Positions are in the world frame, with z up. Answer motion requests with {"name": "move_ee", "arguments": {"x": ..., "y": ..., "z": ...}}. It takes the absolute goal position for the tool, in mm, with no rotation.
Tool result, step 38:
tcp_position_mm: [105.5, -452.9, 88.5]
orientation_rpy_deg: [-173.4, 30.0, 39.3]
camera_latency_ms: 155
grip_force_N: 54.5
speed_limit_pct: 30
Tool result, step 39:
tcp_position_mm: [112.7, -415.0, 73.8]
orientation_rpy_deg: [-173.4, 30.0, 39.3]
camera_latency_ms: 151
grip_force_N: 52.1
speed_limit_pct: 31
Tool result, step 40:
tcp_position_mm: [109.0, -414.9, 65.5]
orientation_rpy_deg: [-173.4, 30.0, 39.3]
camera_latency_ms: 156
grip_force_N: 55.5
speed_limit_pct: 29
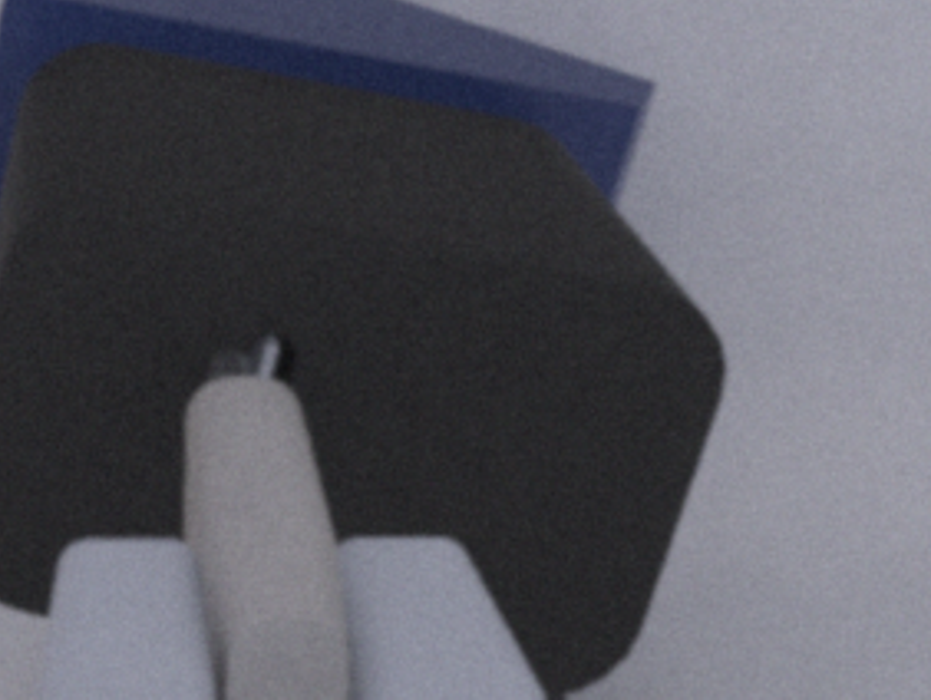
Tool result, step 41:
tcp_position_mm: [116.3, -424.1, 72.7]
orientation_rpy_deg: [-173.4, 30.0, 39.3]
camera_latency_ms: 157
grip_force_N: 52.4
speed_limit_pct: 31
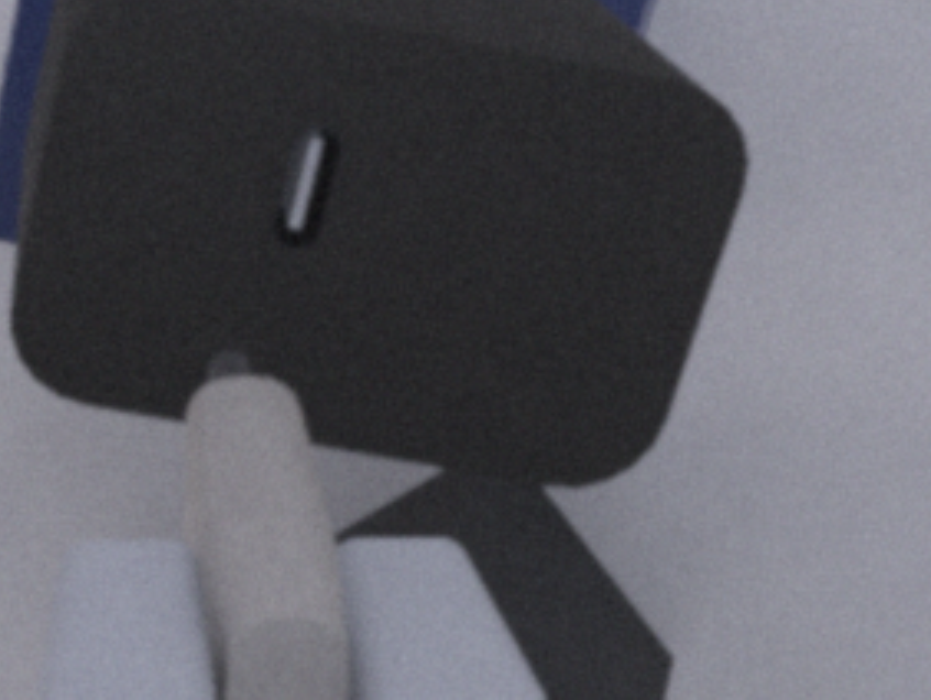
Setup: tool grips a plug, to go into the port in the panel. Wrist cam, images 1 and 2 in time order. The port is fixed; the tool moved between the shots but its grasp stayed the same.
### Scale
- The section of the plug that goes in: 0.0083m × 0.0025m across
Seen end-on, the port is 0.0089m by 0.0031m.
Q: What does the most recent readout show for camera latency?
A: 157 ms

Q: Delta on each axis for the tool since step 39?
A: [3.6, -9.1, -1.1]

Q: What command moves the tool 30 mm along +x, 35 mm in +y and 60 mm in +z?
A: {"name": "move_ee", "arguments": {"x": 146.3, "y": -389.1, "z": 132.7}}
